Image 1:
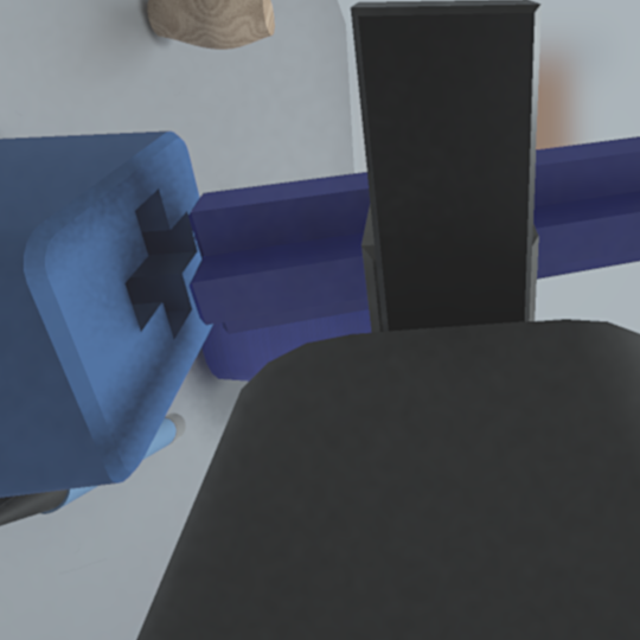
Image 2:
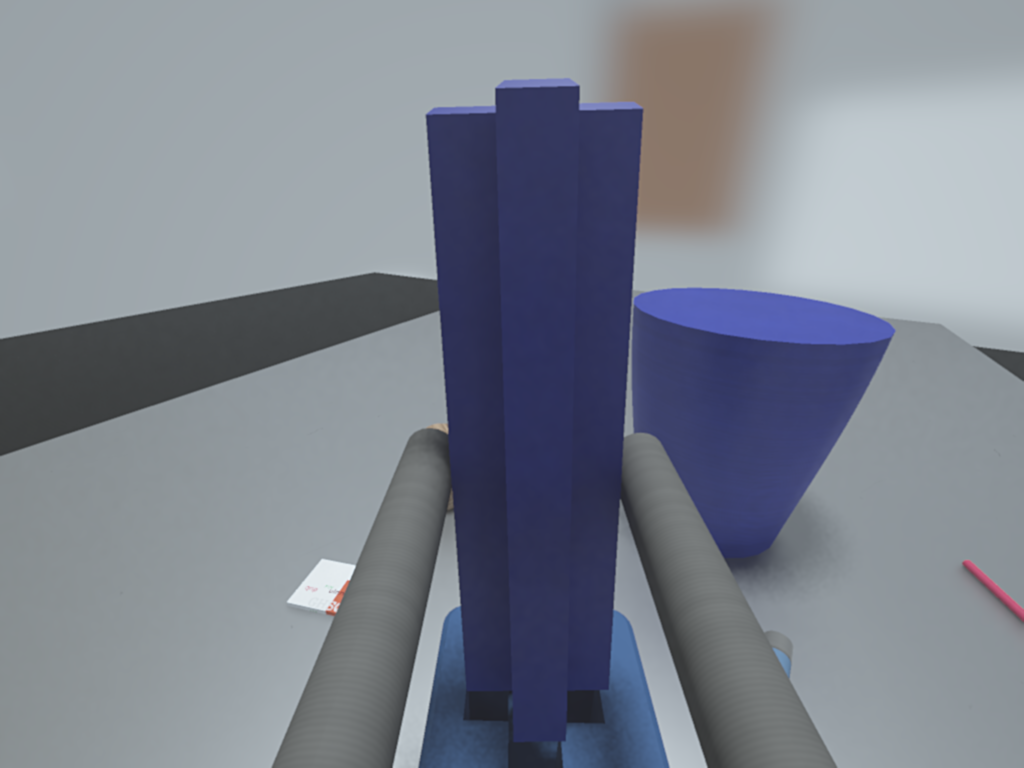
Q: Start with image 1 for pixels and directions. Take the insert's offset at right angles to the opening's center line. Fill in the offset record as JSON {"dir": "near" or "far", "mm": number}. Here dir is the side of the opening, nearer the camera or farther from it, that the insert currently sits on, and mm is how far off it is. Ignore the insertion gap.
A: {"dir": "near", "mm": 0.7}
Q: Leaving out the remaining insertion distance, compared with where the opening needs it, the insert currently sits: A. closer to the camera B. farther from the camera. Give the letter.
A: A
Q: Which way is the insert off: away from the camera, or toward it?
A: toward
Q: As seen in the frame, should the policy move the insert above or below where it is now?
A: Above
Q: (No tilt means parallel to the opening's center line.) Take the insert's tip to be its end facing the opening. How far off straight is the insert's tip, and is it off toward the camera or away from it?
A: 3°, toward the camera
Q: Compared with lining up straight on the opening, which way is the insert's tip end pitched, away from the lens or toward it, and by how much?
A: Toward the lens, 3°
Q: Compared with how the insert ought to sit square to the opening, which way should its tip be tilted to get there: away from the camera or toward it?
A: Away from the camera
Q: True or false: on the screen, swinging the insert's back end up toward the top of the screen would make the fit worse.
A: True
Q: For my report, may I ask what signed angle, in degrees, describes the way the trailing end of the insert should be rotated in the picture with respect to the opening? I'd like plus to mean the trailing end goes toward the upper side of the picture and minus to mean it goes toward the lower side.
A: -5°
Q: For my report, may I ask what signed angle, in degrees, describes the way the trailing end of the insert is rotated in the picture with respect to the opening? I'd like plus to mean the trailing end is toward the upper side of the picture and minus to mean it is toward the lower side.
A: +5°
